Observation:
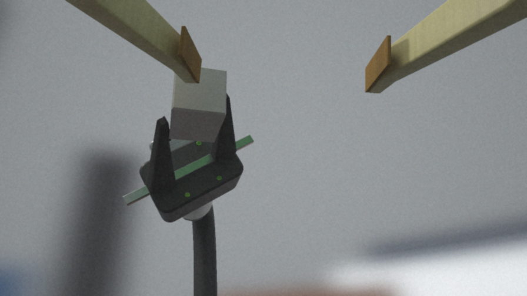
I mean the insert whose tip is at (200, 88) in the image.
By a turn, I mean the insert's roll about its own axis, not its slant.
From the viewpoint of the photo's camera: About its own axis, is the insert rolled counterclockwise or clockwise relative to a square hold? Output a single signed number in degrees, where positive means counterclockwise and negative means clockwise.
-31
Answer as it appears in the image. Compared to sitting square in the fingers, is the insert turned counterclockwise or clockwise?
clockwise
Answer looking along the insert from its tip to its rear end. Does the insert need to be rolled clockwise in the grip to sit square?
no
